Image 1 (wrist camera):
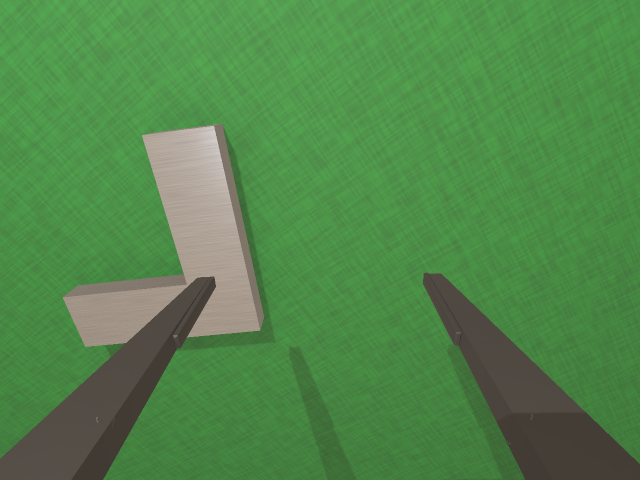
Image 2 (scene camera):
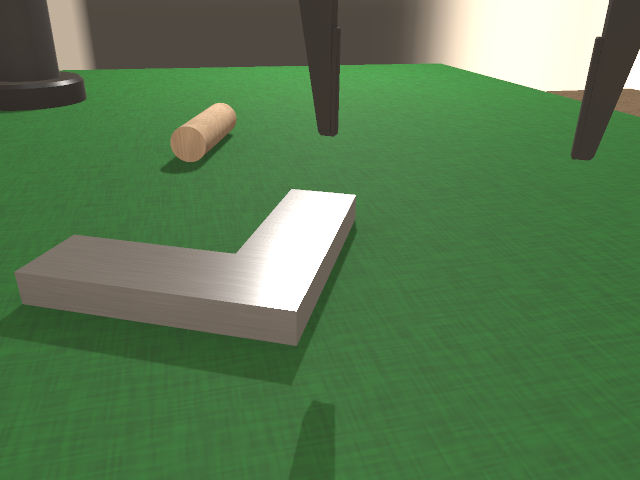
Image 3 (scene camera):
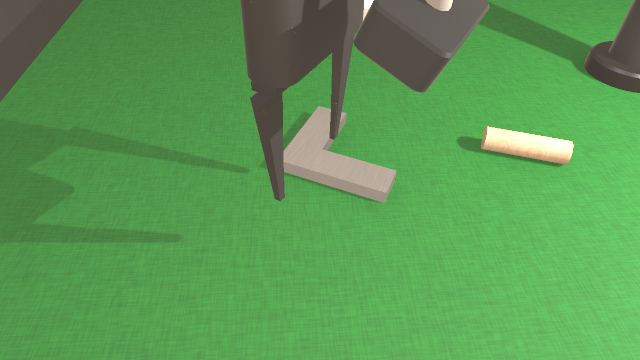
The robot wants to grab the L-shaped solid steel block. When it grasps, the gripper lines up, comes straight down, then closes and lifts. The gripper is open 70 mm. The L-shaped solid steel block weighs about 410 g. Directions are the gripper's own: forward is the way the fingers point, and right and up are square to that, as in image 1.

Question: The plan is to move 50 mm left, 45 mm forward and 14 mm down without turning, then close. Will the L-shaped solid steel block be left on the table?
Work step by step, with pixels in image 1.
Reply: Open fingertips: [142, 263] and [289, 260]
Their height above the table: 3 mm
Way in: clear.
The fingers overlap it by 8 mm from their tips.
Width at the pads: 29 mm
Once gripped, the pads press on it about 5° from head-on.
Weight: about 410 g
Center of mass: [182, 268], 16 mm horizontally from the middle of where it's gripped
The pads can hold that.
Answer: No

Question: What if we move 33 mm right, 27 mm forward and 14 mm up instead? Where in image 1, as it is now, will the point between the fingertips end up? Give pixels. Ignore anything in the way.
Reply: [404, 213]

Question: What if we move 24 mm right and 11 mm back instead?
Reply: [397, 296]
